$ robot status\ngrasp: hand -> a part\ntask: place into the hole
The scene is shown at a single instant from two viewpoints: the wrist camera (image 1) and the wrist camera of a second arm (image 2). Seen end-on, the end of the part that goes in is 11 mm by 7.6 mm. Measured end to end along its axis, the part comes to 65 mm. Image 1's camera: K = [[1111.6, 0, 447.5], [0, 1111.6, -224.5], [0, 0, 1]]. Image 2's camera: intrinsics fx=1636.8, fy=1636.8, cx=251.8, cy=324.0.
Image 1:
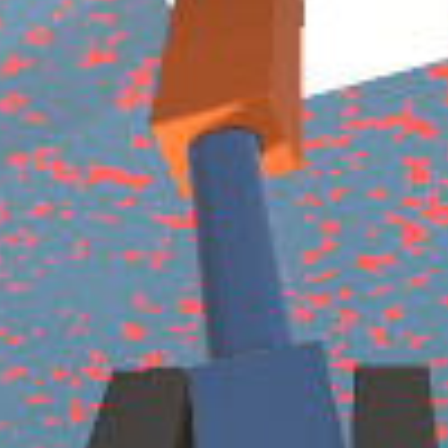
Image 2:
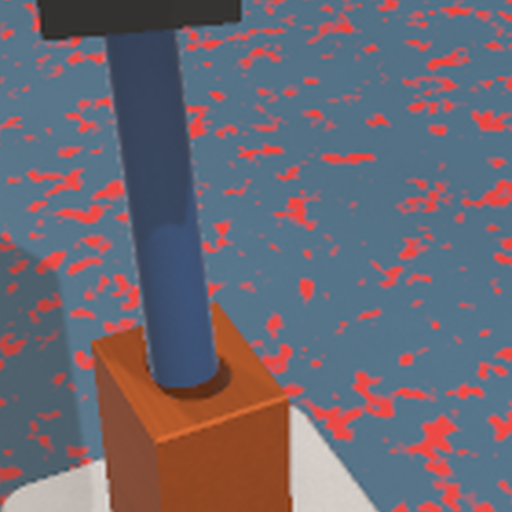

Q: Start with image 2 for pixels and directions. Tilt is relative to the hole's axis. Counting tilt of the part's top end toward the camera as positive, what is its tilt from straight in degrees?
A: -9°

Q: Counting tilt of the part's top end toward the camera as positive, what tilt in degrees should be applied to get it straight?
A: 9°

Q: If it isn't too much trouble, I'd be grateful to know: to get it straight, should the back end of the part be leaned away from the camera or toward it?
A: Toward

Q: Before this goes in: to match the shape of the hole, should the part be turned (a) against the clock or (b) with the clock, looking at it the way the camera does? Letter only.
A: a

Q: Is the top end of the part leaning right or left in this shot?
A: Left.

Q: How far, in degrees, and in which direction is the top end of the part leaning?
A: 3° to the left
